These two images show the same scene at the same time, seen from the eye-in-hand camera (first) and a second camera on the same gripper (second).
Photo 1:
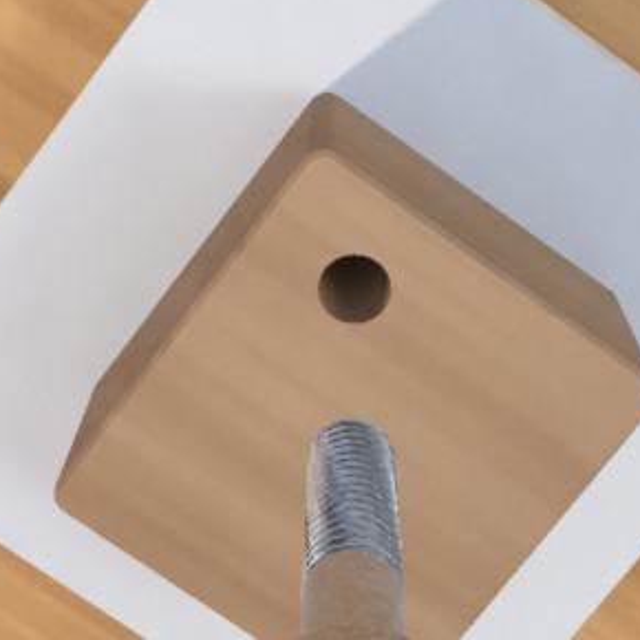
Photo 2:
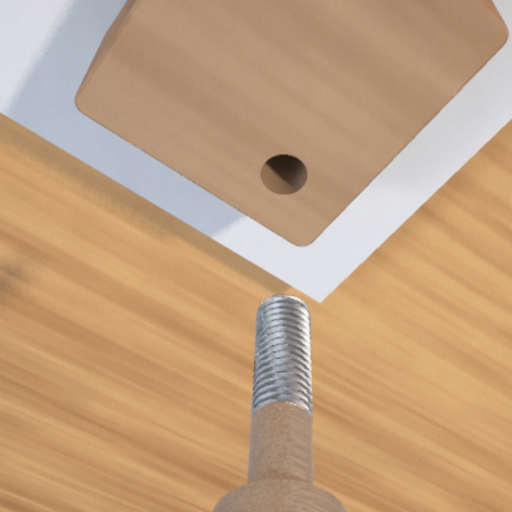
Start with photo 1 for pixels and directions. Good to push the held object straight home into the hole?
Yes. It's lined up and straight, so push it straight in.
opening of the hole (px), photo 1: (354, 289)
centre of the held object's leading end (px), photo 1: (352, 455)
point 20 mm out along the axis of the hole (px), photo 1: (354, 364)
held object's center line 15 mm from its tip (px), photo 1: (352, 551)
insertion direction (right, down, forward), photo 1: [0.00, -0.17, 0.98]
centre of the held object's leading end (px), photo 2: (283, 313)
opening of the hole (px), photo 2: (284, 174)
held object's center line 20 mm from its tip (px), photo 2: (281, 417)
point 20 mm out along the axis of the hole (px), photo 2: (282, 238)
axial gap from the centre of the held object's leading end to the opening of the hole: 38.6 mm
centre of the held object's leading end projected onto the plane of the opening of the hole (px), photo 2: (285, 174)
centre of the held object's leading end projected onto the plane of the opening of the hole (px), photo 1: (352, 289)
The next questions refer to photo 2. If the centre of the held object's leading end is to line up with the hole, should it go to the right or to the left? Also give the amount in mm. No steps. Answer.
0.3 mm left
